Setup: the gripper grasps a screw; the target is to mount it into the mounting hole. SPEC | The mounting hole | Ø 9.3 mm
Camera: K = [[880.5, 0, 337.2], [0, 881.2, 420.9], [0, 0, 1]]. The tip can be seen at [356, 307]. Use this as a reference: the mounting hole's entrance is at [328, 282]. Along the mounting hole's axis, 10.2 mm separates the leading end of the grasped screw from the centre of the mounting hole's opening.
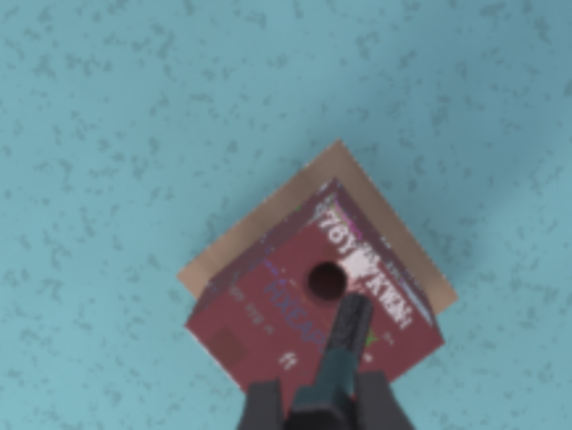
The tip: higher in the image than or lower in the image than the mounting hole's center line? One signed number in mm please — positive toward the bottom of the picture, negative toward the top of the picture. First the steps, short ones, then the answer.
Tip at [356, 307], mounting hole at [328, 282]
Gap along the axis ≈ 10.2 mm
Pushed straight in, it lands at [355, 295]
Its miss has a component of 13.0 px toward the bottom of the picture
Scale that way ≈ 4.29 px/mm
Offset = 13.0 / 4.29 = 3.0 mm
Final answer: 3.0
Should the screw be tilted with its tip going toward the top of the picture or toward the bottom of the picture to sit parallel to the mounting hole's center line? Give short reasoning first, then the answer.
Tip at [356, 307]
30 mm back along its center line: [335, 378]
If it were straight, that would be at [360, 349]
The difference has a component of 29.9 px toward the bottom of the picture
At about 5.02 px/mm, that's 29.9 / 5.02 = 6.0 mm
Its tail end leans asin(6.0 / 30) = 12° that way, so its tip points toward the top of the picture
Final answer: Down
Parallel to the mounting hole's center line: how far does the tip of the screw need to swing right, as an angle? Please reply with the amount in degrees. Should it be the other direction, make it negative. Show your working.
Tip at [356, 307]
30 mm back along its center line: [335, 378]
If it were straight, that would be at [360, 349]
The difference has a component of 24.8 px left
At about 5.29 px/mm, that's 24.8 / 5.29 = 4.7 mm
Its tail end leans asin(4.7 / 30) = 9° that way, so its tip points right
Final answer: -9
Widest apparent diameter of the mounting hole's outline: 41 px
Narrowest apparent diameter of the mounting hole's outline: 40 px
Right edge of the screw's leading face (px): [373, 308]
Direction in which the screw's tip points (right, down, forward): [0.15, -0.56, 0.82]
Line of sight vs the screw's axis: 28°
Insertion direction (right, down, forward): [0.00, -0.38, 0.92]
